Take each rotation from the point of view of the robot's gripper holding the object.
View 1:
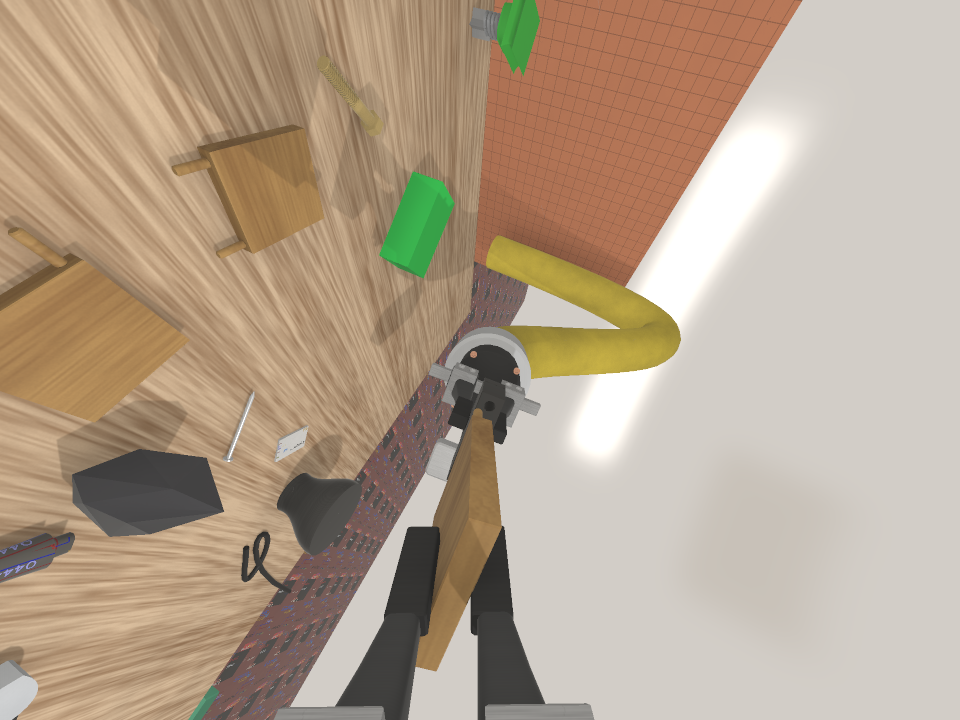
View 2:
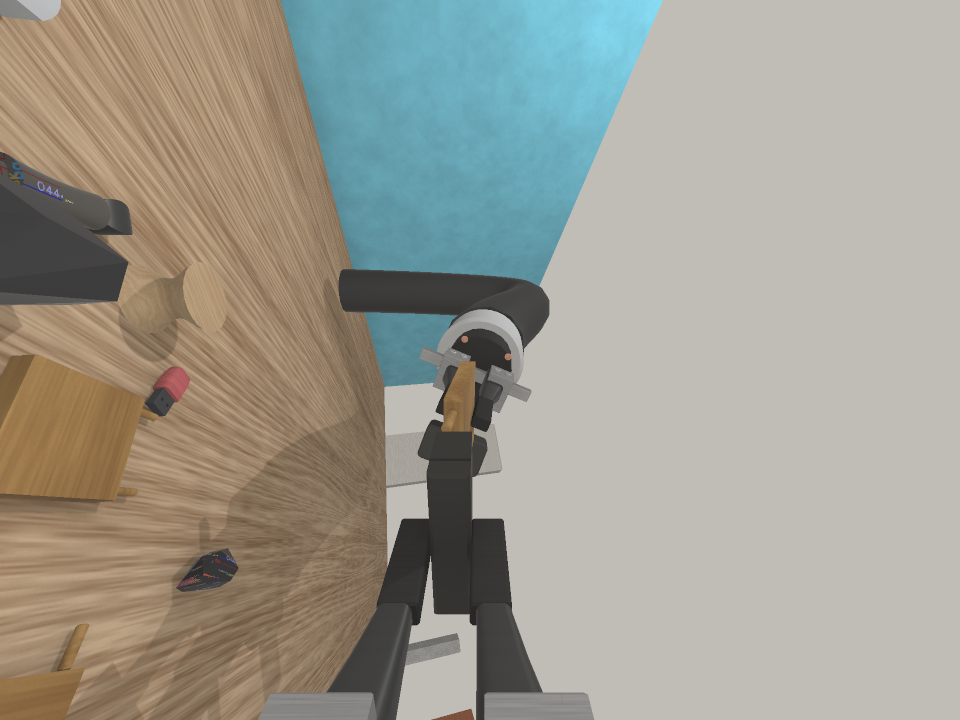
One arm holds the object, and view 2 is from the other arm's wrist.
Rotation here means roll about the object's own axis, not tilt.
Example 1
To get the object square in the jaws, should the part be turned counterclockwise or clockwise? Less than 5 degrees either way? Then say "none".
counterclockwise
